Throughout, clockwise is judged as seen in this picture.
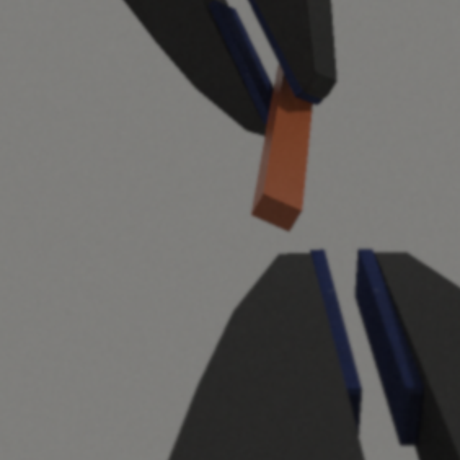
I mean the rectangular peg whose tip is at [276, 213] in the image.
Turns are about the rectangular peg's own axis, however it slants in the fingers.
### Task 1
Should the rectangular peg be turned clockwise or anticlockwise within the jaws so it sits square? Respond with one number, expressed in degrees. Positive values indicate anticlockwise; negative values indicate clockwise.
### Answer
-19.8
